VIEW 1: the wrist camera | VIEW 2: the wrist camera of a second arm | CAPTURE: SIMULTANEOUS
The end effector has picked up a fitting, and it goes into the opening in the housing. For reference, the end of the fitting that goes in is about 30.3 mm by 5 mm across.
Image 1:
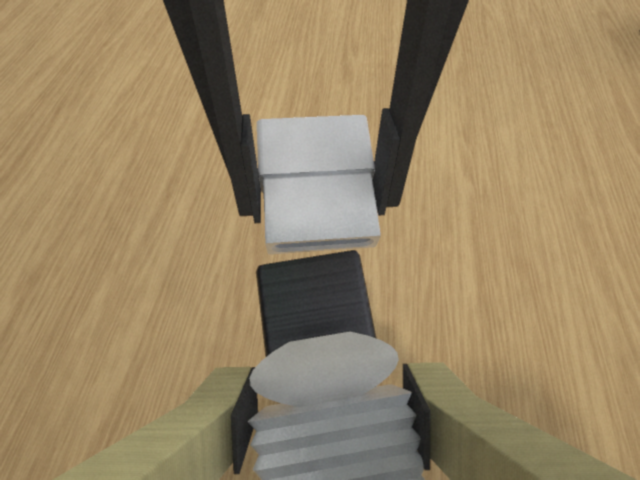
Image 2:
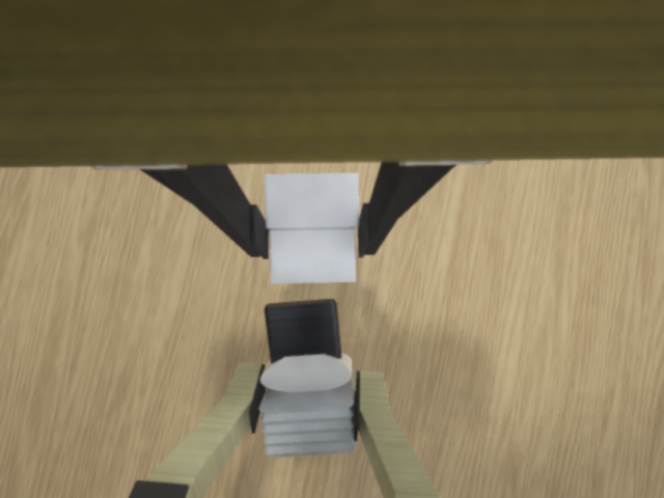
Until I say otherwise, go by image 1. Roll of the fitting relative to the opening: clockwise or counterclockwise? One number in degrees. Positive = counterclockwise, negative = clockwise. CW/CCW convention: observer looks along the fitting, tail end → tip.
3.5

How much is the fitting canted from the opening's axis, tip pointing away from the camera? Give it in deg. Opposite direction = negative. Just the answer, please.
-4.7

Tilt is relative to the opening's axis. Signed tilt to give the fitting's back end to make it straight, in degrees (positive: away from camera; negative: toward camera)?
-4.7°

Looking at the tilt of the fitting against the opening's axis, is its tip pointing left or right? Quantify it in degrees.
4.1° left

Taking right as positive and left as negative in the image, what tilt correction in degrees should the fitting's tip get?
4.1°

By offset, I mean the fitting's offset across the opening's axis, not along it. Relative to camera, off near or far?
Near

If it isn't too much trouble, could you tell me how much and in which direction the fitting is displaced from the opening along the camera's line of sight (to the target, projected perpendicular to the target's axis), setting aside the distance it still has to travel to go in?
9.6 mm toward the camera

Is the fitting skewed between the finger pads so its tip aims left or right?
left

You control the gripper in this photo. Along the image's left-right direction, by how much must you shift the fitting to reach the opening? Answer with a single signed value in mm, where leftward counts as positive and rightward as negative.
-5.1 mm

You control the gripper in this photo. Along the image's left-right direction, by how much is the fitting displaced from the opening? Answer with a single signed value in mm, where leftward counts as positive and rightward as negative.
+5.1 mm

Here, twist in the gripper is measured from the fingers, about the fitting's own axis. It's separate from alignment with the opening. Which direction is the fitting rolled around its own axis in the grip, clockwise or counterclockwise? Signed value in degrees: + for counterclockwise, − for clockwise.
-0.7
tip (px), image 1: (307, 259)
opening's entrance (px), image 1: (323, 245)
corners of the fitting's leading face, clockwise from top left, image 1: (257, 265), (356, 249), (355, 253), (260, 268)
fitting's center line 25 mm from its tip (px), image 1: (321, 348)
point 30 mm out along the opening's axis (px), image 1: (332, 342)
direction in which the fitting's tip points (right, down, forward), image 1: [-0.16, -0.94, 0.29]
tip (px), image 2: (299, 302)
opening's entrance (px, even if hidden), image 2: (313, 280)
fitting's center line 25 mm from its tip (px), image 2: (306, 359)
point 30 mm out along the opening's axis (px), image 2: (315, 348)
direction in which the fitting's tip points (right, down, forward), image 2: [-0.09, -0.98, -0.18]
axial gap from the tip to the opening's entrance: 7.4 mm
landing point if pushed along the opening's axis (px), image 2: (299, 284)
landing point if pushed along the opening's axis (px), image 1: (305, 235)

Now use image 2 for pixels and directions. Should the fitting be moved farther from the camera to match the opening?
Yes

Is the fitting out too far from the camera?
No
